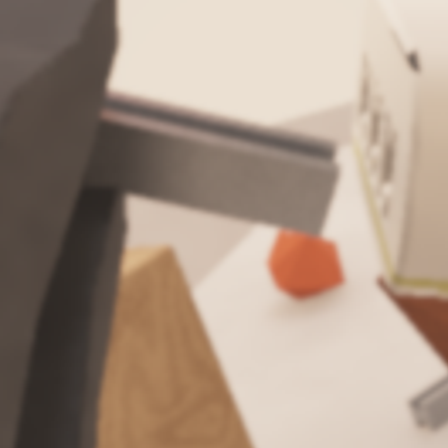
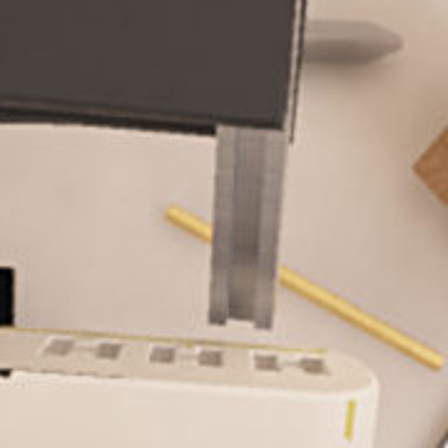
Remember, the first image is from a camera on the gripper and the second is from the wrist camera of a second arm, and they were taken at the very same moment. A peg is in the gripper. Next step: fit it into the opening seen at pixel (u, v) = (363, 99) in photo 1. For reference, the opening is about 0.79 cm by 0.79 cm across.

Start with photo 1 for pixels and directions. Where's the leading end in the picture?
[329, 189]
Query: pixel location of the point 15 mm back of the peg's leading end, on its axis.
[183, 156]
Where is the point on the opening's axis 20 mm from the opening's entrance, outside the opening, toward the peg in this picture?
[168, 85]
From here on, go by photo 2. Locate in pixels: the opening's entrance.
[289, 362]
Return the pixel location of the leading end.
[243, 315]
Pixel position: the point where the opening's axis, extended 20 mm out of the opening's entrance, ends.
[307, 180]
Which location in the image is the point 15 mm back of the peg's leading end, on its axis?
[251, 191]
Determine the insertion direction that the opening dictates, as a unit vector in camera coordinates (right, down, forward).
[-0.08, 0.97, 0.24]
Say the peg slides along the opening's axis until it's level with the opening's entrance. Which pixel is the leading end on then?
[241, 341]
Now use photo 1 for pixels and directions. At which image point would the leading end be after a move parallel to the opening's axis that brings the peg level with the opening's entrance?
[360, 191]
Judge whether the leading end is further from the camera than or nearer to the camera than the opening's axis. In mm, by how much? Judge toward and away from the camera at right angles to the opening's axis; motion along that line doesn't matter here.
3 mm nearer
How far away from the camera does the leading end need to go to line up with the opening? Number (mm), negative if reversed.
3
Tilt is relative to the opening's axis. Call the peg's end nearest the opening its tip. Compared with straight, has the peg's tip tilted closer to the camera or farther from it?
Farther from the camera.
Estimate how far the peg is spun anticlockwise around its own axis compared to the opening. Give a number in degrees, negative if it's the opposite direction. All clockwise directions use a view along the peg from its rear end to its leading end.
-7.4
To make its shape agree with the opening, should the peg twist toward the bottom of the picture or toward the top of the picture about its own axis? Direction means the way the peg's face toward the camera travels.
Up
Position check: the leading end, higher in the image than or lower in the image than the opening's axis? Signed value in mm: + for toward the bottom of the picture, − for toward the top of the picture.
9
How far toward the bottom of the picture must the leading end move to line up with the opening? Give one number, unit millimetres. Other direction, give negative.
-9
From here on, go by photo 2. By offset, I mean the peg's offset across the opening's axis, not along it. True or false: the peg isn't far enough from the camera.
False
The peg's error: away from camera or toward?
Away from the camera.
